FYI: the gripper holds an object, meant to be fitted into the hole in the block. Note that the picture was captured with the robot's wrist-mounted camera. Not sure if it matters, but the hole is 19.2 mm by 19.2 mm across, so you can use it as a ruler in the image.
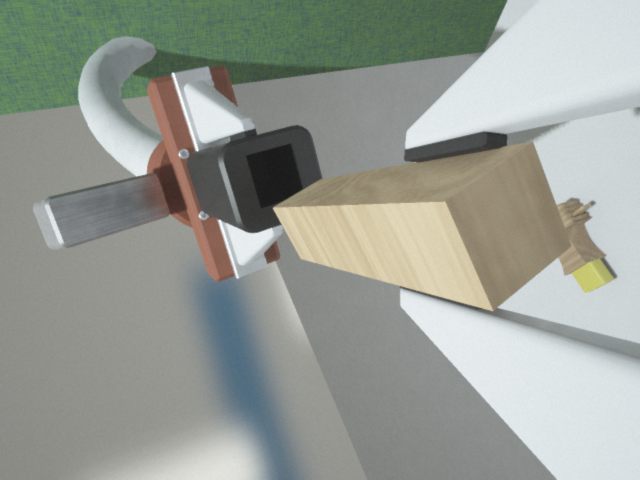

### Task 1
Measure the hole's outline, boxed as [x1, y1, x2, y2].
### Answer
[245, 141, 308, 208]
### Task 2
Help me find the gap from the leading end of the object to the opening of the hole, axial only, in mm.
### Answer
21.0 mm
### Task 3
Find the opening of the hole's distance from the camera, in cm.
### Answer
16.2 cm
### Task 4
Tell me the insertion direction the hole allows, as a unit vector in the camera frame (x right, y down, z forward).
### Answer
[-0.41, -0.14, 0.90]
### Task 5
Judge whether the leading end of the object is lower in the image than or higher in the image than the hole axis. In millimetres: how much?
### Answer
Lower, 13.3 mm
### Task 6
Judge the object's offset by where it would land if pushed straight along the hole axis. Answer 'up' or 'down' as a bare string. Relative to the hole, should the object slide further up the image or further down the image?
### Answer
up
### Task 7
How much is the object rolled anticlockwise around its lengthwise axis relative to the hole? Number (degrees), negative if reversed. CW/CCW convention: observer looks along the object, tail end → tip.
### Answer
12
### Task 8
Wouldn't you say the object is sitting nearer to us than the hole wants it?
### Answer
No
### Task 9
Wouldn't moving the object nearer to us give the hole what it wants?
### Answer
Yes
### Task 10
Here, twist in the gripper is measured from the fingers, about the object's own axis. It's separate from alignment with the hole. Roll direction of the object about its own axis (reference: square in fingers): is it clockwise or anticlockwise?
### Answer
Anticlockwise
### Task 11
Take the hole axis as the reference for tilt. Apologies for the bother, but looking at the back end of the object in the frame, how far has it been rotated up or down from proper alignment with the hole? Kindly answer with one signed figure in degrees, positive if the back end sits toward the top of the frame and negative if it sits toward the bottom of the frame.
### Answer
+4°
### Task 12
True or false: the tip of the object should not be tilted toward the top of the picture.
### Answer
False
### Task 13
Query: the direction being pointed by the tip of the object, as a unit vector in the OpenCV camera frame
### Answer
[-0.38, -0.06, 0.92]
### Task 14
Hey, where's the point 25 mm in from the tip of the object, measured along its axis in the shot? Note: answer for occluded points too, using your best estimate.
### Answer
[345, 220]
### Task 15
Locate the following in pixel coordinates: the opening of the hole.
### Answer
[278, 175]
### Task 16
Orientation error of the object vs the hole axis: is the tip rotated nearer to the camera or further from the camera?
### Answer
Further
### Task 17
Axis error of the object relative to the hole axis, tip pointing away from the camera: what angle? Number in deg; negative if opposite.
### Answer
2
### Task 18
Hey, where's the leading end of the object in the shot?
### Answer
[311, 218]
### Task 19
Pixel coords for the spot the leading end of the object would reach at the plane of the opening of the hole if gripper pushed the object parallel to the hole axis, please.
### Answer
[288, 213]
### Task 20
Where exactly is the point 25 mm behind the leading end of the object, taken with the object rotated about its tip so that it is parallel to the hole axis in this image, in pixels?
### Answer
[347, 227]
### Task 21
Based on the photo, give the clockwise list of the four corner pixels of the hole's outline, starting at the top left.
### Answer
[245, 155], [295, 141], [308, 193], [261, 208]
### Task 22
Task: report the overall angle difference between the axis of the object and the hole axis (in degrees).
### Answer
5 deg
